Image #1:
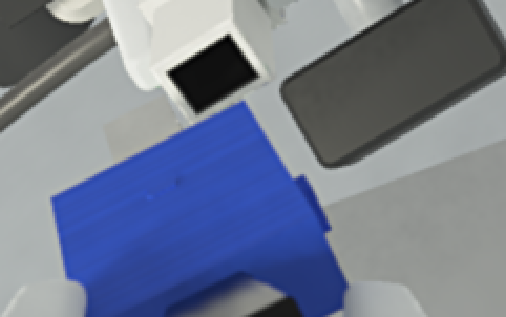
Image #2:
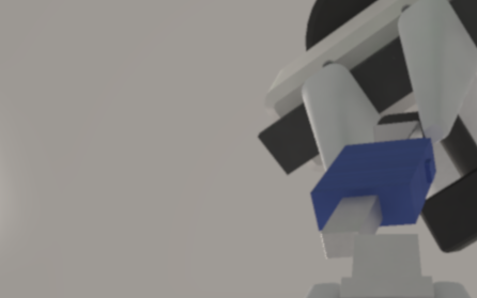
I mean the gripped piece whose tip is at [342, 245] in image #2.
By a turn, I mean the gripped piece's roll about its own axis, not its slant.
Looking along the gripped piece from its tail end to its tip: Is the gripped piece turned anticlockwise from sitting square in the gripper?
Yes
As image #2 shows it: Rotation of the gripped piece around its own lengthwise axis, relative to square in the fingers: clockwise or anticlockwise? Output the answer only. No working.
Clockwise
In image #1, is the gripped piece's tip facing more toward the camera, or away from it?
Away
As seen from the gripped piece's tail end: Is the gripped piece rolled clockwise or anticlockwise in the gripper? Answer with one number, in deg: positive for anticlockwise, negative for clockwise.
25.1
